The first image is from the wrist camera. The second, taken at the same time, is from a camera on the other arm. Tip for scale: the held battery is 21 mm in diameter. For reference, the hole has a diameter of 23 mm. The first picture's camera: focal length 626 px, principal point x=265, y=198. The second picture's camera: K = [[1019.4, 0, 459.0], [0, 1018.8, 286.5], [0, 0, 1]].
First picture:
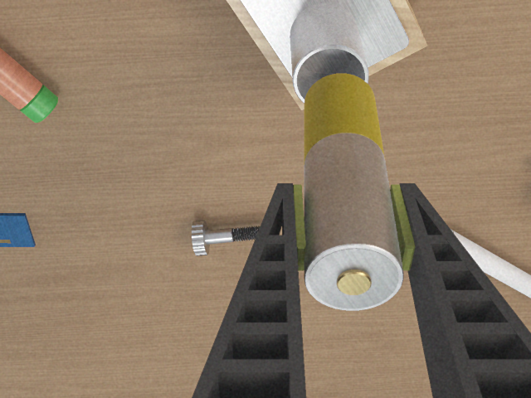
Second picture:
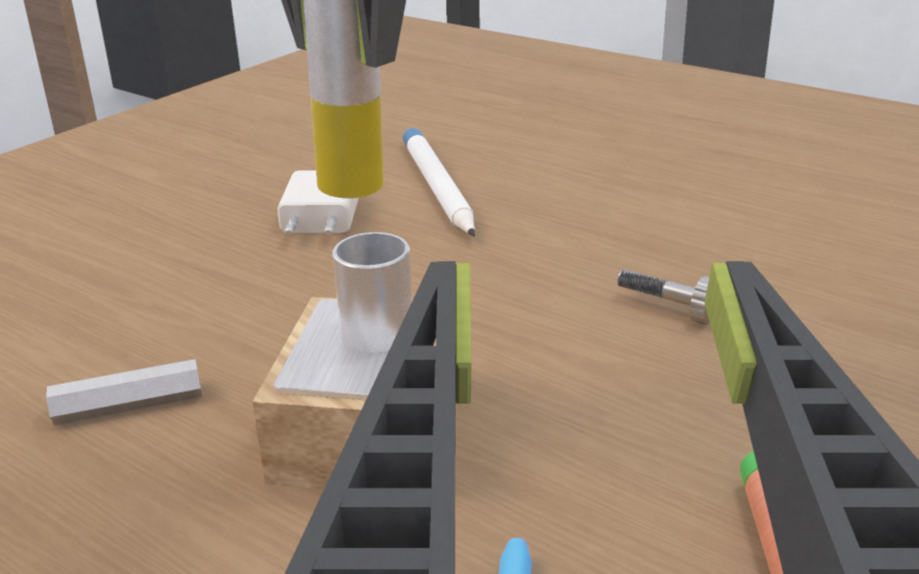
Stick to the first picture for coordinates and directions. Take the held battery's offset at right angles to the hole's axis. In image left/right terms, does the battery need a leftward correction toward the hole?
Yes
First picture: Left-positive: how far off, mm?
-1 mm
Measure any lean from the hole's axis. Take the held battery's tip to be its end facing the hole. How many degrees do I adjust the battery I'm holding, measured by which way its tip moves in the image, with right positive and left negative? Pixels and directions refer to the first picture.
-3°
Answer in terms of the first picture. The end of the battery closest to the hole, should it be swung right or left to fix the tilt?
It should be swung left.
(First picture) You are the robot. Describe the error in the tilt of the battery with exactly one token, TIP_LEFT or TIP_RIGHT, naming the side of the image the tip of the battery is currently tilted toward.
TIP_RIGHT
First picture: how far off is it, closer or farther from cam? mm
closer, 6 mm
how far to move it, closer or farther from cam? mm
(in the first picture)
farther, 6 mm
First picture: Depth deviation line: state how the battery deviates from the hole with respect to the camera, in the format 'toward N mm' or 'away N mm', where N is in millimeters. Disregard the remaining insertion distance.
toward 6 mm
